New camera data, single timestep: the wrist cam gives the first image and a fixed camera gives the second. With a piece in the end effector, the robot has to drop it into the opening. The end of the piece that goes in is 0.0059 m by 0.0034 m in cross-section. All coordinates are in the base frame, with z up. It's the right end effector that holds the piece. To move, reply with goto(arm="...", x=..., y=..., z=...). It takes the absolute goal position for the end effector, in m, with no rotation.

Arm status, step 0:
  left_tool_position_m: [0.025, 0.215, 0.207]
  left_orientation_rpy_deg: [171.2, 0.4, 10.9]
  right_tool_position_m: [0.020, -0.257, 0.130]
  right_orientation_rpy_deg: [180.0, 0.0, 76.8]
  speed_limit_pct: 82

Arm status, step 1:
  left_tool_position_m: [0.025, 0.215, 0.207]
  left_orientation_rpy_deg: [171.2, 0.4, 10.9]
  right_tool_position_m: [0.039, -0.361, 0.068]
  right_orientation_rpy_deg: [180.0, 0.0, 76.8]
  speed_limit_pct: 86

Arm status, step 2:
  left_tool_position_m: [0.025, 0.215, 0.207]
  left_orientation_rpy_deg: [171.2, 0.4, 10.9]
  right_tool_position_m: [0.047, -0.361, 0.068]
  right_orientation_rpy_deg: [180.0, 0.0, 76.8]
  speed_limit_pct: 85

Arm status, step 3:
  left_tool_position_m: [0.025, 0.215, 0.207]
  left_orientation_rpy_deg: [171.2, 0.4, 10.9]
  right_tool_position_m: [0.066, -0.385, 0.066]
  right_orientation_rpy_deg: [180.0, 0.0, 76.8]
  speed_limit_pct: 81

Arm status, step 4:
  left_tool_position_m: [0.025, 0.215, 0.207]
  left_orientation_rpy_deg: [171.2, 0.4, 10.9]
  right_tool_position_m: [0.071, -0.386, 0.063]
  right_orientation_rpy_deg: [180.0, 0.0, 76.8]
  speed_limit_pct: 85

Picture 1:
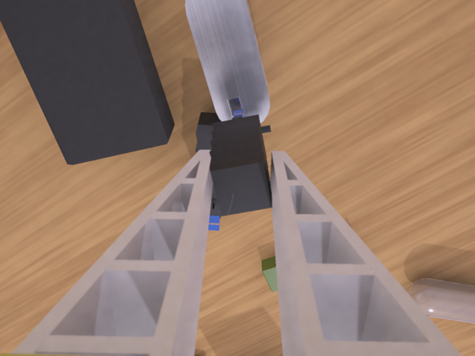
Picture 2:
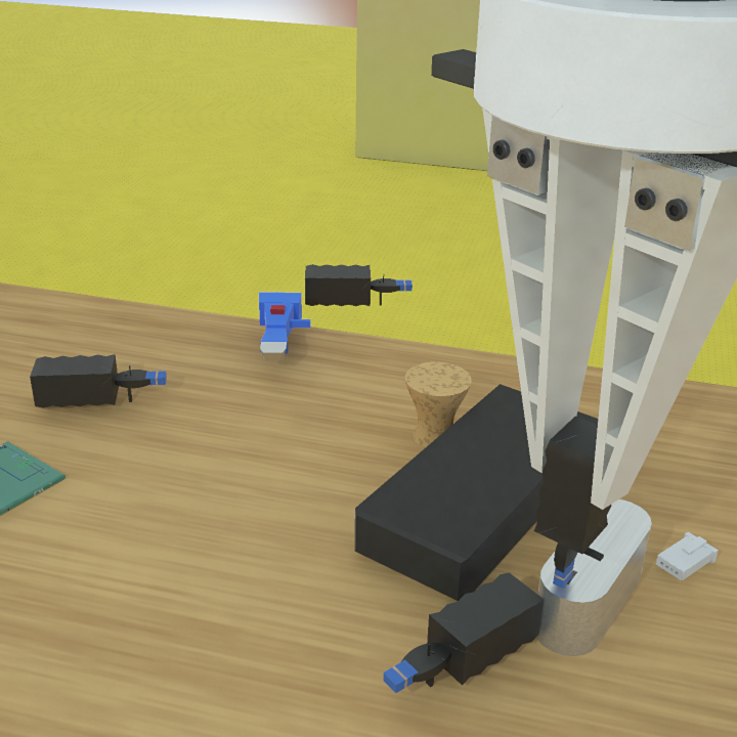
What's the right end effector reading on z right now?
0.063
